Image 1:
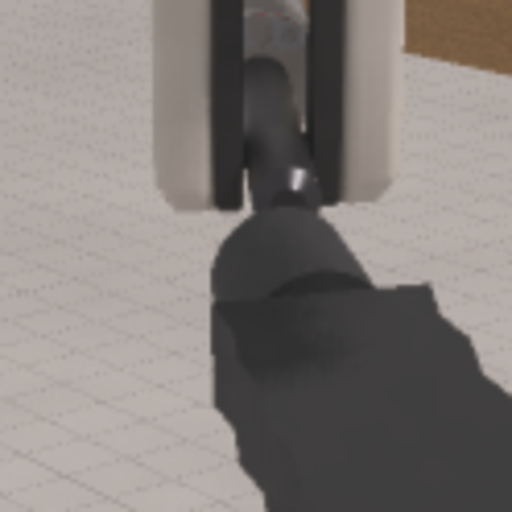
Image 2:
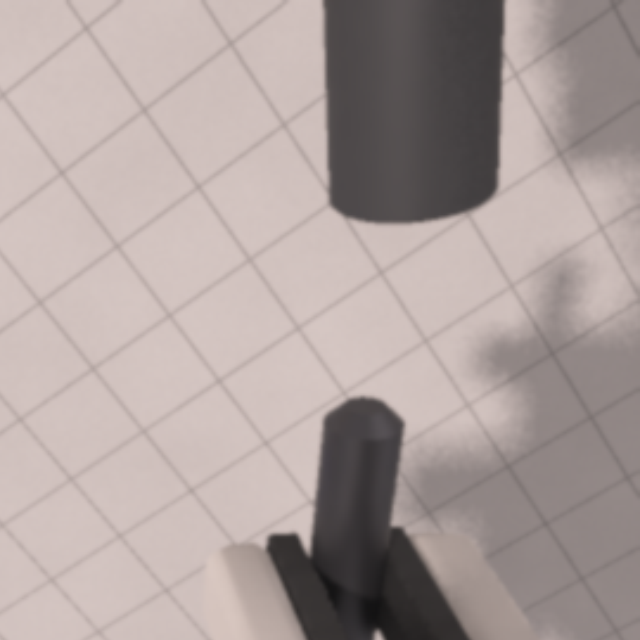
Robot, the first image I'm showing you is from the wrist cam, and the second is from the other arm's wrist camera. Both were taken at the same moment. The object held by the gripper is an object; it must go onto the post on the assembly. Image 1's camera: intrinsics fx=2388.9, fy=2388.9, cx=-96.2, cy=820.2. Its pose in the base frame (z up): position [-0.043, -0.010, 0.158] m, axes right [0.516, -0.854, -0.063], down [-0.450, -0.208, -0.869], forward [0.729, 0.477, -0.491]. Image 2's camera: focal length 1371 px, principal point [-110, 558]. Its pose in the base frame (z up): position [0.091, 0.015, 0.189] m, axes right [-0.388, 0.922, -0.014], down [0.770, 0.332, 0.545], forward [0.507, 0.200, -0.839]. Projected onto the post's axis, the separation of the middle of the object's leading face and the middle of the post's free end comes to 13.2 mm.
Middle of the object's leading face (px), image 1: [279, 274]
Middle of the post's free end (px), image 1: [288, 207]
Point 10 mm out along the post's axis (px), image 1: [298, 249]
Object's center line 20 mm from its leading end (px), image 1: [340, 380]
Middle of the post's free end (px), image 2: [365, 405]
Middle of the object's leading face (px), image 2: [411, 197]
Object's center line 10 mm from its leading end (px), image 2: [412, 21]
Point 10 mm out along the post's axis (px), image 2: [383, 254]
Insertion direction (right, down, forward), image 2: [0.07, 0.85, 0.53]
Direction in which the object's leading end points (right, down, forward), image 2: [0.19, 0.84, 0.51]
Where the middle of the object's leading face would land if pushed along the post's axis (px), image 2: [385, 399]
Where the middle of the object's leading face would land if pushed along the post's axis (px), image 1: [267, 217]
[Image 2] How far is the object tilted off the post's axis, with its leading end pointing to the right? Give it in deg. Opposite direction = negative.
7
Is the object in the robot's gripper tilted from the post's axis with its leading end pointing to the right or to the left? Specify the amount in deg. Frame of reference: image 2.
Right, 7 deg
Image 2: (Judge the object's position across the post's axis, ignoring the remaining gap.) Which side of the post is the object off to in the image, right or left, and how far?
Right, 1 mm
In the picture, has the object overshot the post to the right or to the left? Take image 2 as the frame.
It has overshot to the right.
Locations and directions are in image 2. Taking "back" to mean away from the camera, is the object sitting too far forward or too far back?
too far back
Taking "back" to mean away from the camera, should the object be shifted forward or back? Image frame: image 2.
forward
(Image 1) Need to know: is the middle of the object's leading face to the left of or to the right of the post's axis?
Left
